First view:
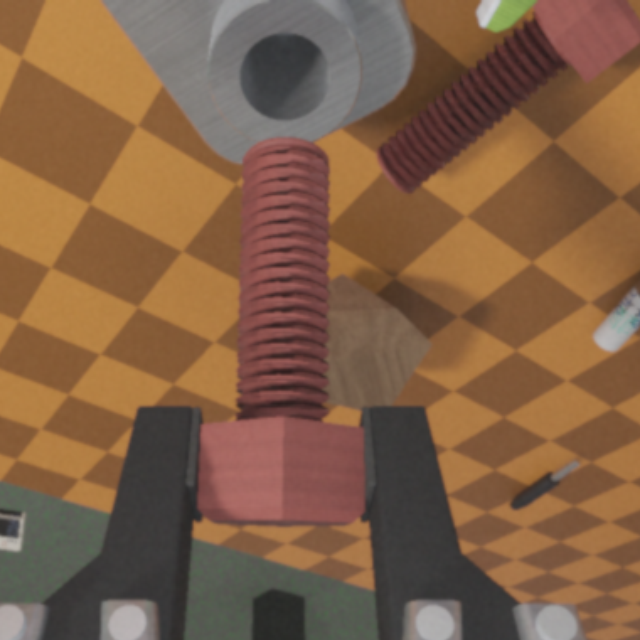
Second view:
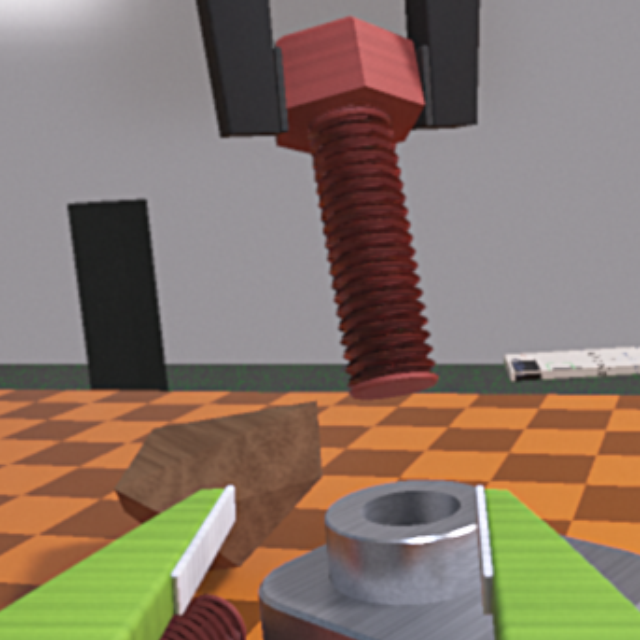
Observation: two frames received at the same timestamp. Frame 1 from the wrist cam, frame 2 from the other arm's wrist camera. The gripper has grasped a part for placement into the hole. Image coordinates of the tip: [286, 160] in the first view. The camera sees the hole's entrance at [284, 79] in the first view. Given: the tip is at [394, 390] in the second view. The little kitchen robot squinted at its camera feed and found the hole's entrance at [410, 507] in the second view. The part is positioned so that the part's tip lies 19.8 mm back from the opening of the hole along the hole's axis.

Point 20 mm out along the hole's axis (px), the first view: [285, 140]
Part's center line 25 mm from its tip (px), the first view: [284, 292]
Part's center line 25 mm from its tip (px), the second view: [370, 252]
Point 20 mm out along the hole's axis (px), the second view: [403, 393]
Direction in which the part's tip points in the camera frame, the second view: [0.18, 0.96, -0.20]
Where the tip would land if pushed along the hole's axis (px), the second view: [401, 500]
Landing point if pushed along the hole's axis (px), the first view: [285, 100]

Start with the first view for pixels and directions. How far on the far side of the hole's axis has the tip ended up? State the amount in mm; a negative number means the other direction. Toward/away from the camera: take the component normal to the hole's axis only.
4.3

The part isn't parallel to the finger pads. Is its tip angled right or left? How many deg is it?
Right, 1°

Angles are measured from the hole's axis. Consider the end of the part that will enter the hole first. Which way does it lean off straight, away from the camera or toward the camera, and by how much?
Toward the camera, 24°

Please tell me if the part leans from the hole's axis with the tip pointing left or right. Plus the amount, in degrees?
Right, 1°

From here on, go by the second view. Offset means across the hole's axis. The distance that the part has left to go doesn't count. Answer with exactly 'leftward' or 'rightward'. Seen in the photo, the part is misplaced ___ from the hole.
leftward

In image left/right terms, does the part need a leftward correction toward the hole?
No
